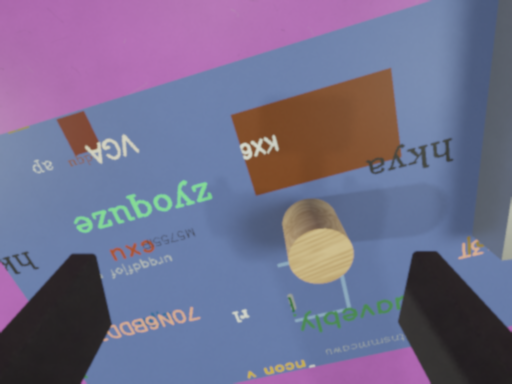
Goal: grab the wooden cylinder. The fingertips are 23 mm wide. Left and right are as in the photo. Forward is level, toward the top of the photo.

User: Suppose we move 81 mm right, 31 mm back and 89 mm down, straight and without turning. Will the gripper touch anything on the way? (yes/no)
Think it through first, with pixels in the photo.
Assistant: Path of the gripper's tip: [254, 287] to [404, 224]
Height above the table: 146 mm to 57 mm
Nothing is in the way.
Answer: no
